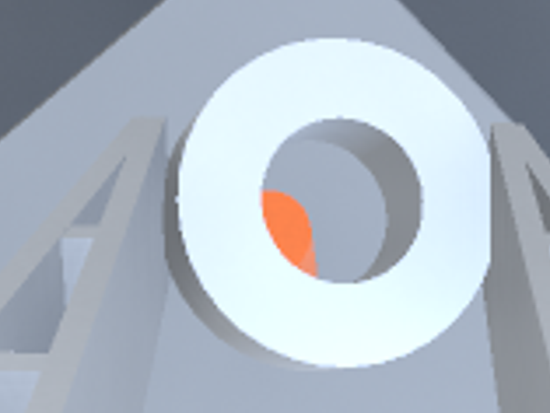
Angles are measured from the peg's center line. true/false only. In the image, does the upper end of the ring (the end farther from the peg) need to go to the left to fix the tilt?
true

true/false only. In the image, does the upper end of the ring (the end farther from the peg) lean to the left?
false

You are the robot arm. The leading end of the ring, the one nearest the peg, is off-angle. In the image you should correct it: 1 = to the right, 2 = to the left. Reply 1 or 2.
1

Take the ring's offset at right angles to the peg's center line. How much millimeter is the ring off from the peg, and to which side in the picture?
5.6 mm to the right

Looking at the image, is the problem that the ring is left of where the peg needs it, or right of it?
It's right of it.

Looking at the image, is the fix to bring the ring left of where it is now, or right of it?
The fix is to bring it left.
